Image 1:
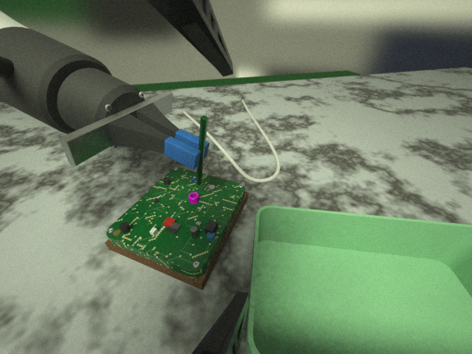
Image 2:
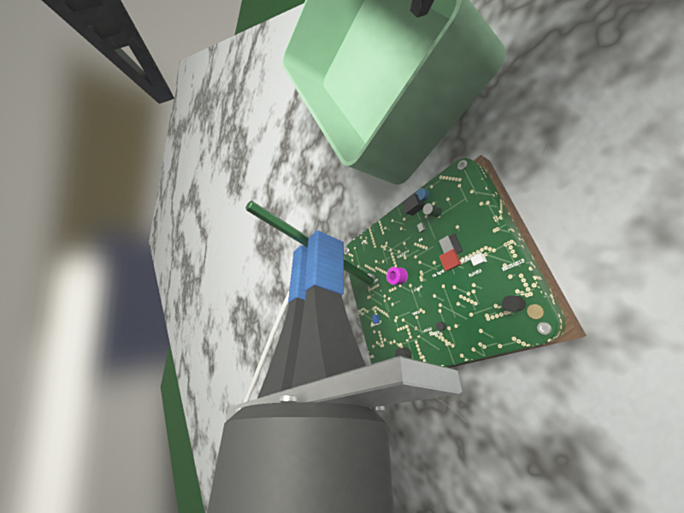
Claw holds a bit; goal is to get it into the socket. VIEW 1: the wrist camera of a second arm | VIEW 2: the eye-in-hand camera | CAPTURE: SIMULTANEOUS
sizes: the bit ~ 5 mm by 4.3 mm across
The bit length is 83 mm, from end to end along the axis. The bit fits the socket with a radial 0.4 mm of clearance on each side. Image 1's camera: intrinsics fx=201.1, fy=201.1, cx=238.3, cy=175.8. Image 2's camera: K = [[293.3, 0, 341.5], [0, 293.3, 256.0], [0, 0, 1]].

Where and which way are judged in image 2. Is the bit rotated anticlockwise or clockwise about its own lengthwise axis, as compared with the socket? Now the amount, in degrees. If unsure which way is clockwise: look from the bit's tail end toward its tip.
Hard to tell from this view: probably between 25° clockwise and 10° anticlockwise. A closer look or another angle would help.
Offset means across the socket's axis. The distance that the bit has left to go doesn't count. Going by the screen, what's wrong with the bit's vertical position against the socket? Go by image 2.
It's low
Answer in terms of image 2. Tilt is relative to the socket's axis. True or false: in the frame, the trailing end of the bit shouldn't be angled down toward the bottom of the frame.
False
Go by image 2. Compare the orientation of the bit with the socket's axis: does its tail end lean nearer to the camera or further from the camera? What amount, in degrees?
nearer, 3°
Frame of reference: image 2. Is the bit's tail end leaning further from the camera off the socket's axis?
no
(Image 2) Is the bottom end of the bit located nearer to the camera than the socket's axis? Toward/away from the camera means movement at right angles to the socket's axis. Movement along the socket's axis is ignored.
no
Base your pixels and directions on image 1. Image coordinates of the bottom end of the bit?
(198, 183)
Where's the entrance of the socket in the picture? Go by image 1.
(193, 195)
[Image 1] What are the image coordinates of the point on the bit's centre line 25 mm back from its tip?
(199, 168)
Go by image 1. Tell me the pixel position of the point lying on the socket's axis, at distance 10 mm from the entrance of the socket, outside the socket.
(192, 187)
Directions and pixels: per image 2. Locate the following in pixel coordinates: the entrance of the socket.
(392, 275)
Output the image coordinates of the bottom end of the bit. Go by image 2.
(371, 281)
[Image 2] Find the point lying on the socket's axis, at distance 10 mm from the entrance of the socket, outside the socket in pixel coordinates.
(380, 274)
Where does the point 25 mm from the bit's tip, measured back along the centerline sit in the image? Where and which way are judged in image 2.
(342, 263)
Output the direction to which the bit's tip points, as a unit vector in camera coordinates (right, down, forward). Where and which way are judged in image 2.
[0.66, 0.43, 0.61]
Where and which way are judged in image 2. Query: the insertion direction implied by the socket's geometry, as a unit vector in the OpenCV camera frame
[0.76, 0.09, 0.64]
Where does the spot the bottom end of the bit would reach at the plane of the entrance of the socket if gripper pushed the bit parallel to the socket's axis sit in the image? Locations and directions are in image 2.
(379, 281)
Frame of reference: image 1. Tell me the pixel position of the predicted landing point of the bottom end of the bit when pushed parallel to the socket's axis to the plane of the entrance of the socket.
(199, 188)
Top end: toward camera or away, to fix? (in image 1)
away
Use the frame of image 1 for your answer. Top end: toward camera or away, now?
toward
